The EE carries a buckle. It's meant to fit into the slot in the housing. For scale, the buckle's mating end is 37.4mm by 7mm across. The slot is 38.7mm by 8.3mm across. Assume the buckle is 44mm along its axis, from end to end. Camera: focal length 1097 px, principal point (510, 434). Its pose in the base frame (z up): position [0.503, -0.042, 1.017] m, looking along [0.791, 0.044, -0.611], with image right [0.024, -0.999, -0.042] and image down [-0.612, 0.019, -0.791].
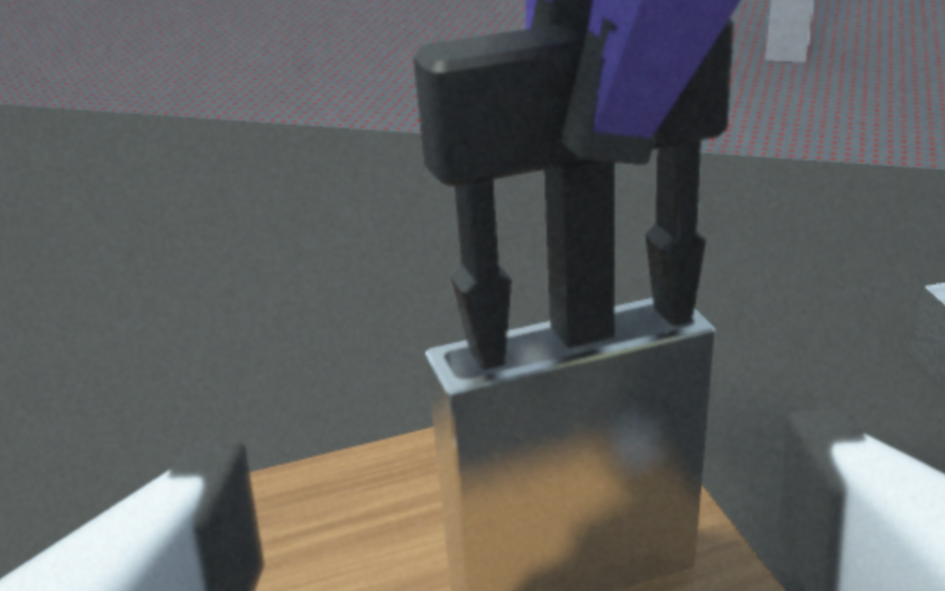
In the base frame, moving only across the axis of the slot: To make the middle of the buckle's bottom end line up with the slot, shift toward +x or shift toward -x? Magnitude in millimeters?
1.7 mm +x
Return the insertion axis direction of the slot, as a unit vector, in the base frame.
[0.00, 0.00, -1.00]
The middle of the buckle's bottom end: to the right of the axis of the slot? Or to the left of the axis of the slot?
Right
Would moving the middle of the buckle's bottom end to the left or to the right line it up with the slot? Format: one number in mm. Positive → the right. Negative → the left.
-1.6
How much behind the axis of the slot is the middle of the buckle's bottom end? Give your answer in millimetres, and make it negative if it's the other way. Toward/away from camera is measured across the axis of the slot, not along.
-1.6
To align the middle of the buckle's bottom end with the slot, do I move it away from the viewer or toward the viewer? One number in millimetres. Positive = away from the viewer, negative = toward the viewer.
1.6
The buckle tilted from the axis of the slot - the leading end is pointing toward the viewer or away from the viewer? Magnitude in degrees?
3° toward
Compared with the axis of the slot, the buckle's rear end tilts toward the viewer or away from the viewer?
Away
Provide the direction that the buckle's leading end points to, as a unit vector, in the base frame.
[-0.05, -0.01, -1.00]
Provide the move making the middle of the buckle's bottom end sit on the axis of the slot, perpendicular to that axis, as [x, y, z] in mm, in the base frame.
[1.7, 1.6, 0.0]
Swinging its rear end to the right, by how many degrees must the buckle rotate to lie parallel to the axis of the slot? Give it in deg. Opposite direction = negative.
1
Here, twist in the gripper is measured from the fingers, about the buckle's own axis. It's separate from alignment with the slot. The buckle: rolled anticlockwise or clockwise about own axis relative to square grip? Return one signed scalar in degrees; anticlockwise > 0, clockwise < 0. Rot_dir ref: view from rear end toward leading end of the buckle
0
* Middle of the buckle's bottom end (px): (582, 334)
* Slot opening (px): (571, 338)
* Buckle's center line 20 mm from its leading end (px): (579, 209)
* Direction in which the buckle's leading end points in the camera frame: [0.05, 0.82, 0.57]
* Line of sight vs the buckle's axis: 60°
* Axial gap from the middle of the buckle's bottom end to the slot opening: 1.7 mm
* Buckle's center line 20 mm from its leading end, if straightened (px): (581, 212)
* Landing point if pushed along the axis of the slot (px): (582, 344)
